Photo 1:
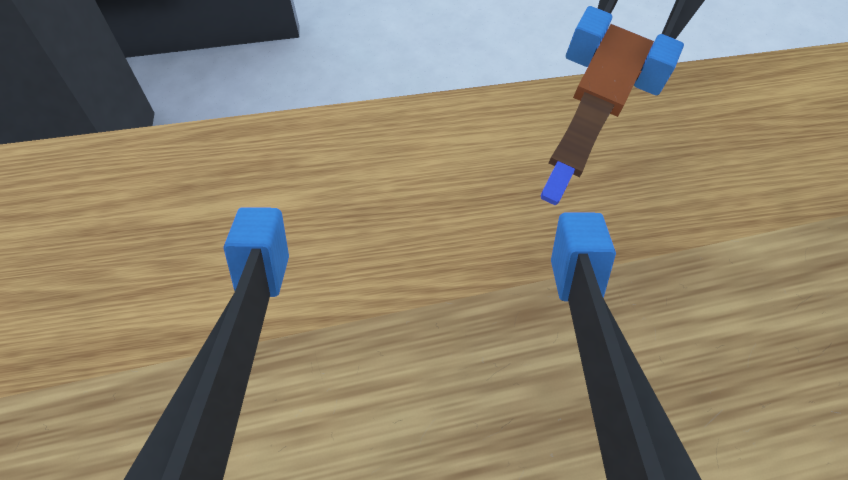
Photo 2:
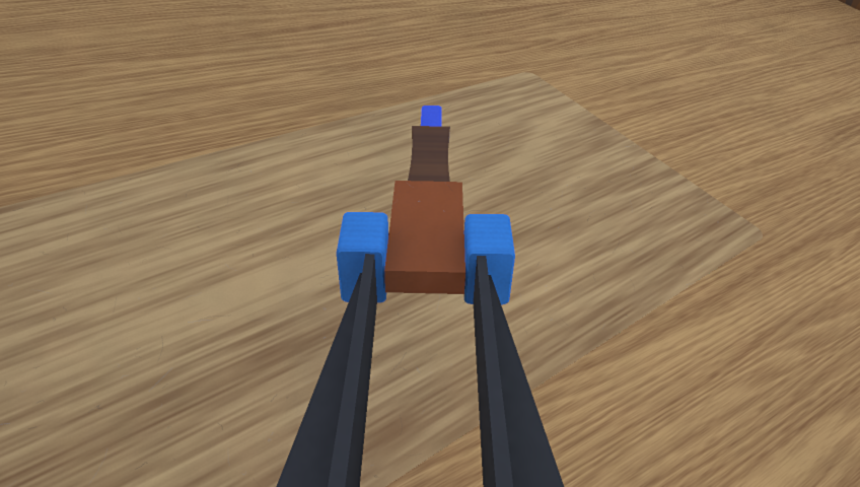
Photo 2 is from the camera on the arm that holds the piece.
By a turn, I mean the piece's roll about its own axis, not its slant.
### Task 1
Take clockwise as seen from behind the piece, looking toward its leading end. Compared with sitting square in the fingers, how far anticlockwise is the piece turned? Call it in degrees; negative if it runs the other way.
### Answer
0
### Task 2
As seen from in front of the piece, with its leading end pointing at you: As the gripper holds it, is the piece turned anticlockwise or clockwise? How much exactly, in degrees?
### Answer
0°
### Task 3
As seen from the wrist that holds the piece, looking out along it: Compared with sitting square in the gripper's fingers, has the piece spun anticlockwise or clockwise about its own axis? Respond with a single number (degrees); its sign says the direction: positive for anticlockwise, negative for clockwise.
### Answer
0
